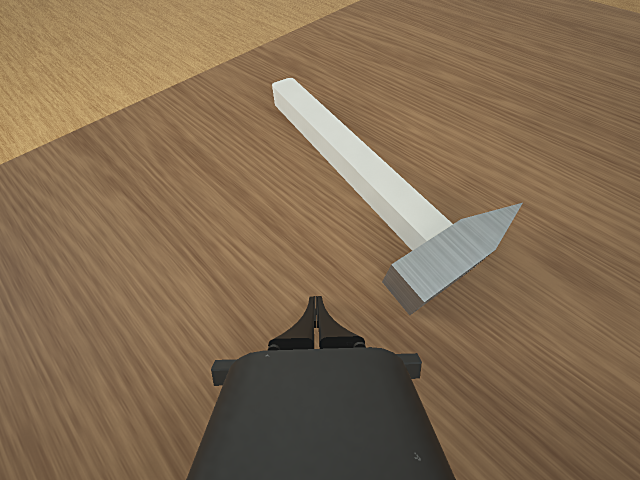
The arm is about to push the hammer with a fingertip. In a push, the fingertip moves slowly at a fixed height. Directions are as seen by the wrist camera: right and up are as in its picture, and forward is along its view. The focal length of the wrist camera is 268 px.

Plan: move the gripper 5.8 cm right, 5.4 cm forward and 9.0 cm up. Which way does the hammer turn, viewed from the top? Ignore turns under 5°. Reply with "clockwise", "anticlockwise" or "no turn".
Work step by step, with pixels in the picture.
The push goes from (315, 299) to (387, 175).
In the picture, it goes mostly up.
The center of mass is at (433, 240). Projected to the push's height, it's at (429, 246).
The push's line passes left of the center of mass.
Pushing up, left of the center of mass, turns it clockwise.
Answer: clockwise
